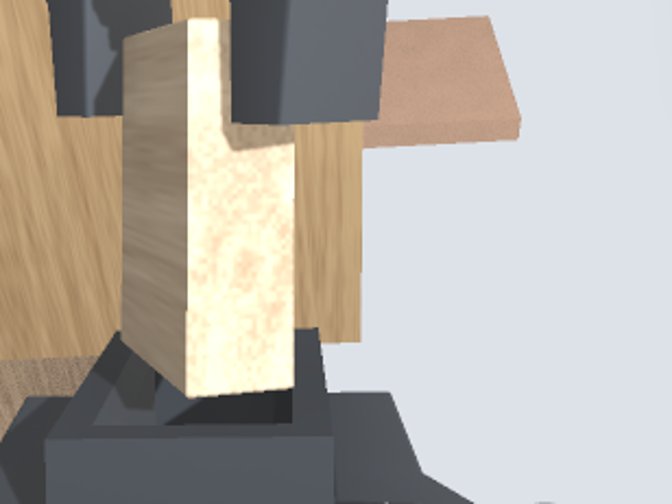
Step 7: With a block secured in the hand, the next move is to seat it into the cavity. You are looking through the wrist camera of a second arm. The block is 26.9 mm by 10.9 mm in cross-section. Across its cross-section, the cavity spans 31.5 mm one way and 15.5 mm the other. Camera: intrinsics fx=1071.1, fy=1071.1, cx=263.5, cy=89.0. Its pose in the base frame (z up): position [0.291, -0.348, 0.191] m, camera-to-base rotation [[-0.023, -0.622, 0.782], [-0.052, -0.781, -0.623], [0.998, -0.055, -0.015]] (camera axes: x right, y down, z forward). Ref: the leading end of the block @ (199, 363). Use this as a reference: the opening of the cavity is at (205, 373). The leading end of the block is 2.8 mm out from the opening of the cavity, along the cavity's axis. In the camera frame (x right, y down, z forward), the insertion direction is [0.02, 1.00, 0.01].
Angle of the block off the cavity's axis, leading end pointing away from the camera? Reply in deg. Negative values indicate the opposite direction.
-2

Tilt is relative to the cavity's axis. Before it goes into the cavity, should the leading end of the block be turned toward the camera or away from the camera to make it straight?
away

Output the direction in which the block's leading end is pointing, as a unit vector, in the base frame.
[-0.64, -0.76, -0.06]

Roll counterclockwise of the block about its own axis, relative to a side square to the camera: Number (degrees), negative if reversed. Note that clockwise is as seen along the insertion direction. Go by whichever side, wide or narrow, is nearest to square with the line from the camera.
17

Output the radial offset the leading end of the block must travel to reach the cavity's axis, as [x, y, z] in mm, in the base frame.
[4.8, -3.7, 0.2]
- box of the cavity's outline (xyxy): [115, 338, 275, 419]
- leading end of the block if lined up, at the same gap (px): (205, 349)

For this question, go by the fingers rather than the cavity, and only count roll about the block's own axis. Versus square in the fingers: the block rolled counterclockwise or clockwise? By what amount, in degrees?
clockwise, 17°

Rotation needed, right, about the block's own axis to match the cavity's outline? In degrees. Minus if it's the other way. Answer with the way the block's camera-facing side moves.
-22

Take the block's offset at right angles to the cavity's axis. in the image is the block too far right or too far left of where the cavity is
too far left

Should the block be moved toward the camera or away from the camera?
away from the camera
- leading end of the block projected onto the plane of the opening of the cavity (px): (200, 389)
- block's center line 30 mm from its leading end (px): (200, 85)

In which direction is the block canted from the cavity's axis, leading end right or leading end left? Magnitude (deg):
left, 1°
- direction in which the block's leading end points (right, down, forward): [0.00, 1.00, -0.03]
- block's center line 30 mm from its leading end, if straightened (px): (194, 85)
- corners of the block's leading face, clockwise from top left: (121, 342), (209, 336), (293, 389), (186, 399)
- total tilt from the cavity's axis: 2°
